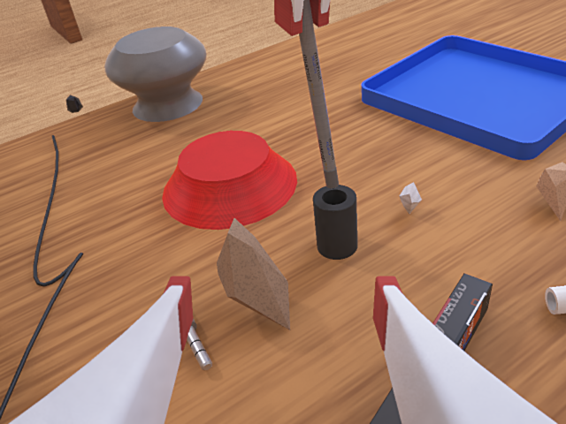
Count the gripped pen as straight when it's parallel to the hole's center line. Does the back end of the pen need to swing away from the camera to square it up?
Yes
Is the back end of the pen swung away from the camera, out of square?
No
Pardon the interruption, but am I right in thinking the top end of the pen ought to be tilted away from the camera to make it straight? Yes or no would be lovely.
Yes
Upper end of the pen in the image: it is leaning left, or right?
left
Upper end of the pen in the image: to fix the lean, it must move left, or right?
right
